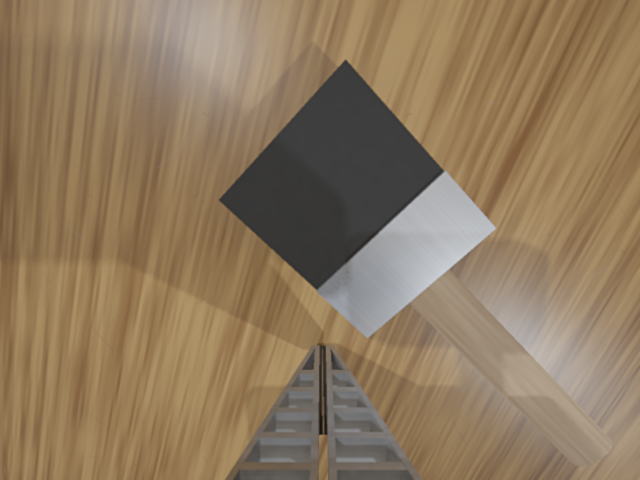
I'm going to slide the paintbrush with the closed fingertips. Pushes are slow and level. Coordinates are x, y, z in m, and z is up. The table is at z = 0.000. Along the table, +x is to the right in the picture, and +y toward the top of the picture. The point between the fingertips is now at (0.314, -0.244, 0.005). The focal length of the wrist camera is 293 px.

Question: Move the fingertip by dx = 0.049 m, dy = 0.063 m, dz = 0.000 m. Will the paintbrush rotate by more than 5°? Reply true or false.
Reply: true

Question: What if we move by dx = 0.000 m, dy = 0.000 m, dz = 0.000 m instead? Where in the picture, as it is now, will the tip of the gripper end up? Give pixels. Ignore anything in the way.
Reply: (322, 354)
